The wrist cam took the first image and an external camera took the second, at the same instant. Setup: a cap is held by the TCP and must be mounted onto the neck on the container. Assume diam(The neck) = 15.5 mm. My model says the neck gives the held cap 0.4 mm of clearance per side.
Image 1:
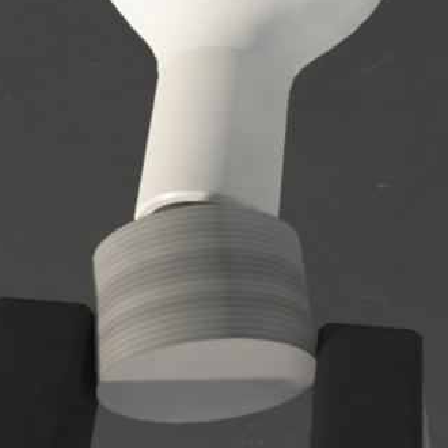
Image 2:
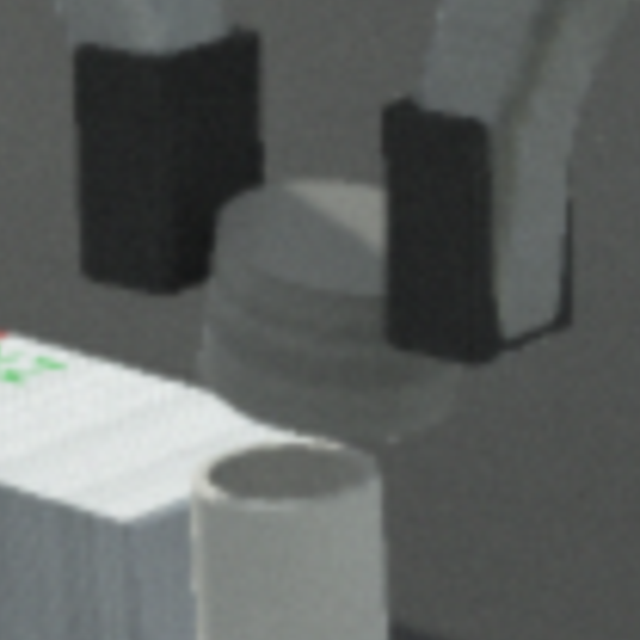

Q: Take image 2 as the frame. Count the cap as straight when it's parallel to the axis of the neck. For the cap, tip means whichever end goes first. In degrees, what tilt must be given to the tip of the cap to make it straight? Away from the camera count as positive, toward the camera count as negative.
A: -7.0°
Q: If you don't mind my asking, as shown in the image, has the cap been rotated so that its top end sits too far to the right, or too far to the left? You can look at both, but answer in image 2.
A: Its top end sits 9.2° too far to the right.
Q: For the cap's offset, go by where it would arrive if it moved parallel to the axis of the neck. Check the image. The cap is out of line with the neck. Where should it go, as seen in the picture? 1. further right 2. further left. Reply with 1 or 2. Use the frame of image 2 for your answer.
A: 2
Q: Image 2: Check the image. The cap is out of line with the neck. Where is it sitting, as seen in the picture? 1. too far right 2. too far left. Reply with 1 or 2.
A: 1
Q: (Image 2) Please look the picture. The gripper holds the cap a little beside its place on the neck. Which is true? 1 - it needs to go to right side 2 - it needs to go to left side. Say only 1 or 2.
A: 2
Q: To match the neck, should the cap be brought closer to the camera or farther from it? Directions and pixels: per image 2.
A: Closer
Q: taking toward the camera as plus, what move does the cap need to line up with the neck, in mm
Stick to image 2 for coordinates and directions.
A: +5 mm
